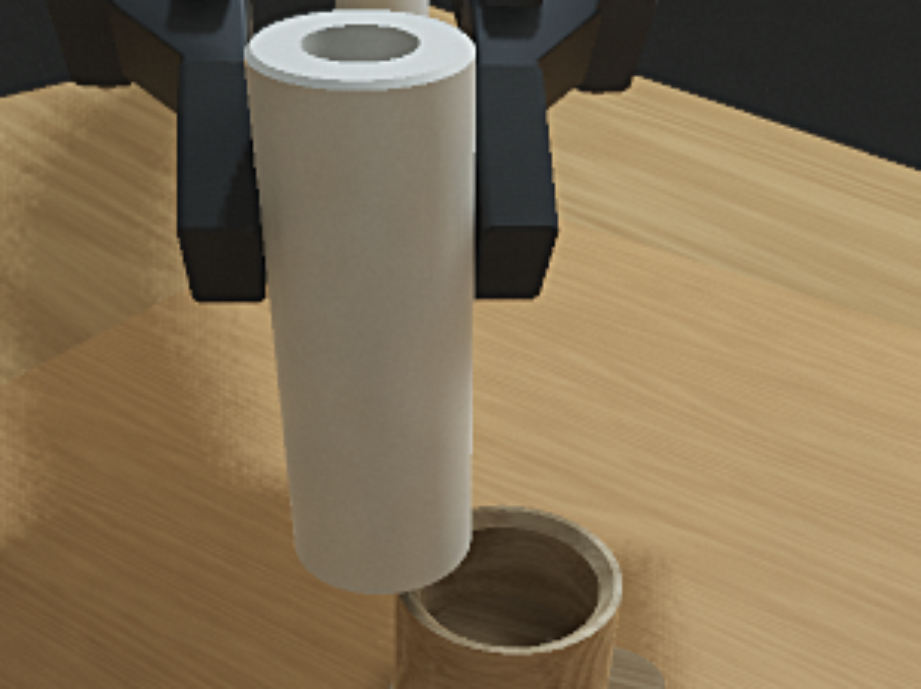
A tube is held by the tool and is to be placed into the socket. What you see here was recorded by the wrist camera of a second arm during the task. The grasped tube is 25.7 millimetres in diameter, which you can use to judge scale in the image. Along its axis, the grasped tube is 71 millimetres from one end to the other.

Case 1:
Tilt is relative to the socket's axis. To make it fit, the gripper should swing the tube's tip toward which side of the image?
Left

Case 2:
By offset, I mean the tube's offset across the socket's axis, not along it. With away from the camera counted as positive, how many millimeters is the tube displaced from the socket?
-1 mm

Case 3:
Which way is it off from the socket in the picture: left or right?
Left

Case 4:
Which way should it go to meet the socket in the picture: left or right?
Right

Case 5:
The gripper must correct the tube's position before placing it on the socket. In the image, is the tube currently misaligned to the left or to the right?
To the left
